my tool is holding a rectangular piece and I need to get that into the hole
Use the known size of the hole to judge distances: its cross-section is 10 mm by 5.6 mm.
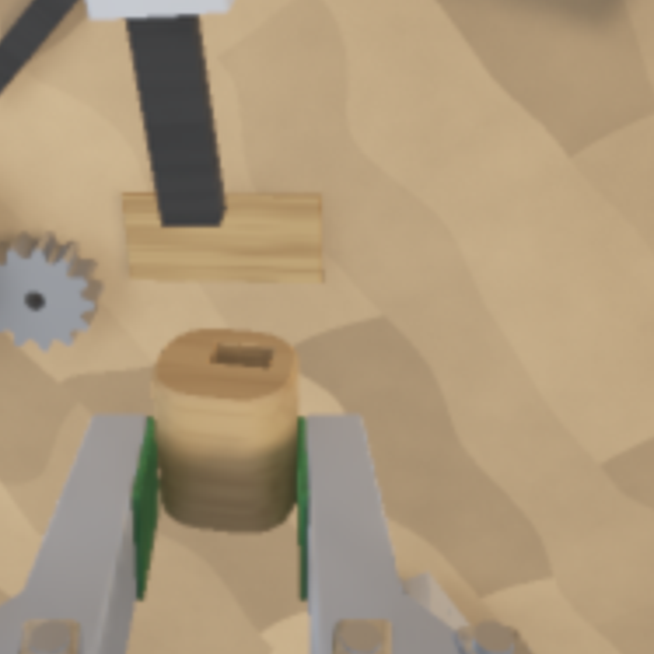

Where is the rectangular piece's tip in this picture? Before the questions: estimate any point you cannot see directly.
[194, 219]
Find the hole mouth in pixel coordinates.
[242, 354]
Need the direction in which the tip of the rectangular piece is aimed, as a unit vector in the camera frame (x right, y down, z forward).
[0.10, 0.90, 0.42]
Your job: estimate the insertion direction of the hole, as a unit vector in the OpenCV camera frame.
[0.01, 0.93, 0.37]
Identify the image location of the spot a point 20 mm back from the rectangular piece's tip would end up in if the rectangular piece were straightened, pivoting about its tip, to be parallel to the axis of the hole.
[188, 100]
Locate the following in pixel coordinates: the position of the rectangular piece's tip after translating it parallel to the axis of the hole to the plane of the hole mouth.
[200, 340]
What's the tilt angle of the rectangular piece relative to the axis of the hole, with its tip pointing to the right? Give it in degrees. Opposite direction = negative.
5
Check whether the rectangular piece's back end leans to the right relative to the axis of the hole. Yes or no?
no
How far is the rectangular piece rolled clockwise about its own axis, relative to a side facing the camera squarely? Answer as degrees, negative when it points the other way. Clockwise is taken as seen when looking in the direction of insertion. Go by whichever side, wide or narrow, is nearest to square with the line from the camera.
16
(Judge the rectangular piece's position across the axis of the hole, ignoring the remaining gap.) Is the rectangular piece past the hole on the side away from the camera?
Yes
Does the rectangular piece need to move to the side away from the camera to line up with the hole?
No
